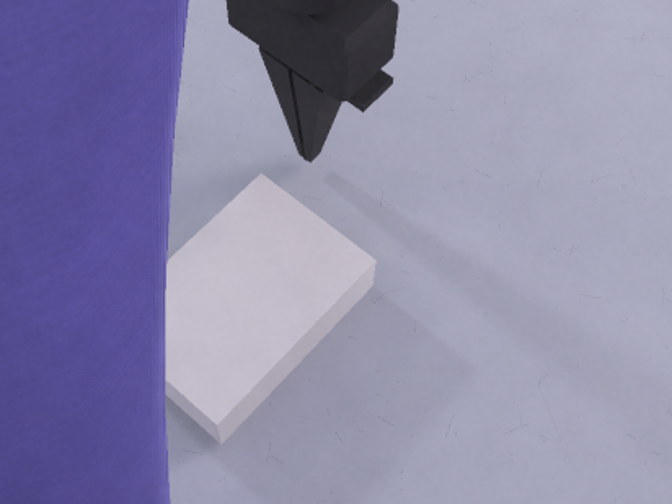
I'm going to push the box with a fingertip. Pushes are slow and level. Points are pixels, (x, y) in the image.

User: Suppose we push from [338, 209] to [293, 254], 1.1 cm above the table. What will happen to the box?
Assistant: It slides along with almost no turn.
